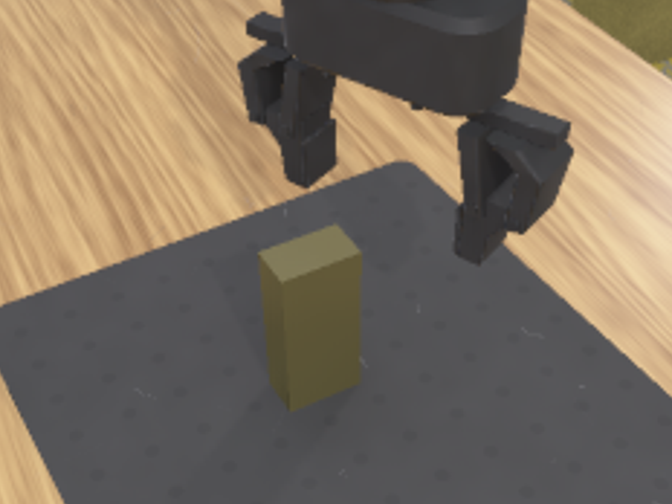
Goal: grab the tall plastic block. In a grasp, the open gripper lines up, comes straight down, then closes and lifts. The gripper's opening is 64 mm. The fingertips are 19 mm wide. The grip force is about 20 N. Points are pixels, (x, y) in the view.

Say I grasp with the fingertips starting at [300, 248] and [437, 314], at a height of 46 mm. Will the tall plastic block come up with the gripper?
No
